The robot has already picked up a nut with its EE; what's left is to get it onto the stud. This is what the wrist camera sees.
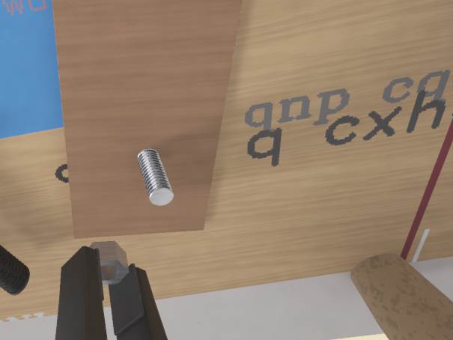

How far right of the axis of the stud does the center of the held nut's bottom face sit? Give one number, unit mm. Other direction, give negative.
-22

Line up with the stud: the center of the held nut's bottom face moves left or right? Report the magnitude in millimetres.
22 mm right

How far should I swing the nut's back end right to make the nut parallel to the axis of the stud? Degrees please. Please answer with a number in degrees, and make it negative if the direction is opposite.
1

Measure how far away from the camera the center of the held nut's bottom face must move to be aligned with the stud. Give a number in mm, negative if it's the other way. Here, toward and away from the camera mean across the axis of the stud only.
-19

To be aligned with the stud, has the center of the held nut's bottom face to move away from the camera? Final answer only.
no
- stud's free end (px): [161, 197]
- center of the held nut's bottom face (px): [104, 252]
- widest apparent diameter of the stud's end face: 25 px
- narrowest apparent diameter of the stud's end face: 17 px
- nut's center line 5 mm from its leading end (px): [105, 267]
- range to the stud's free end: 11.7 cm
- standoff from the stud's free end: 2 mm
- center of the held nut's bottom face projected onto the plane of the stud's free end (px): [103, 247]
